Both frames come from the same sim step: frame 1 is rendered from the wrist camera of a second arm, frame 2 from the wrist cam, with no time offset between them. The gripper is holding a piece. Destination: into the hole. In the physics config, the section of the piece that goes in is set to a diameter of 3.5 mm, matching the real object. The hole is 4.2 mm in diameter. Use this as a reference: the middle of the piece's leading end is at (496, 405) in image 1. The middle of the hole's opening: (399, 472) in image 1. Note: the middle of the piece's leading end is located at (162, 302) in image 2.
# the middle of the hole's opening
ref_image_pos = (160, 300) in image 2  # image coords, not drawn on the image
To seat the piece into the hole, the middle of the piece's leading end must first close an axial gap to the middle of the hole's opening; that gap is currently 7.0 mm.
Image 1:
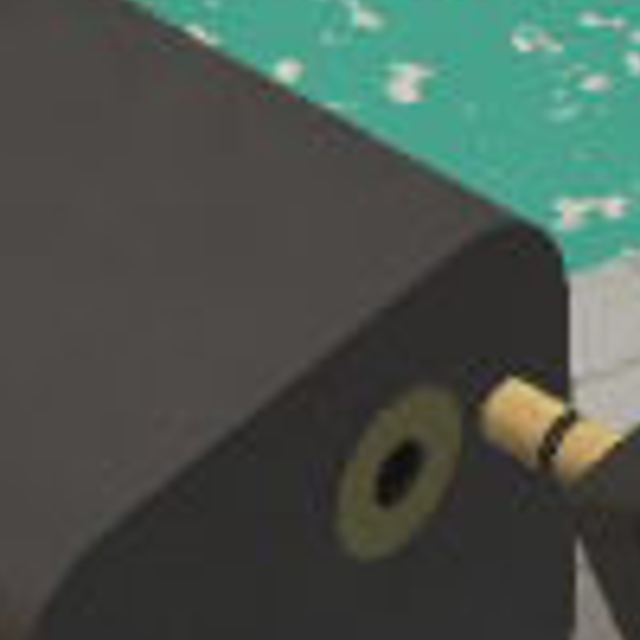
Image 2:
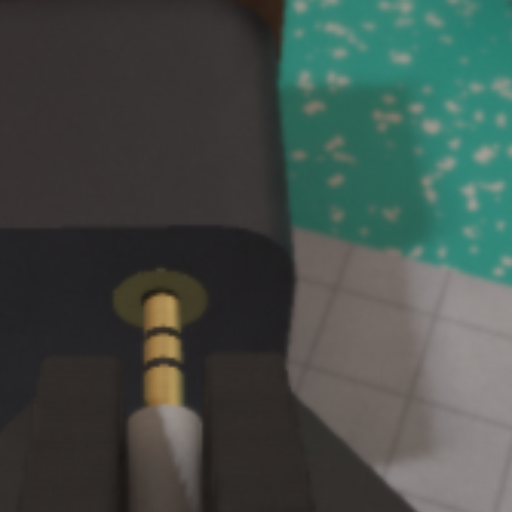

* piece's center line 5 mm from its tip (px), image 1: (571, 448)
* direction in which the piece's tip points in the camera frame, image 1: [-0.79, -0.51, 0.35]
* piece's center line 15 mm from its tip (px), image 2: (164, 434)
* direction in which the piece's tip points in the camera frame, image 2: [-0.01, -0.82, 0.57]
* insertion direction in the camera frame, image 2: [-0.01, -0.82, 0.58]
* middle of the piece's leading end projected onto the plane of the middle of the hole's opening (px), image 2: (161, 246)
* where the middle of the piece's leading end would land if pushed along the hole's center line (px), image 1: (394, 347)
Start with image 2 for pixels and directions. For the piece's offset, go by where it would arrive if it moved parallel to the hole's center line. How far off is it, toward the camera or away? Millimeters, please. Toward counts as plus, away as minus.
+9 mm
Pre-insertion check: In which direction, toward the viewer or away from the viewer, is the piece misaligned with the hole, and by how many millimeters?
Toward the viewer, 9 mm
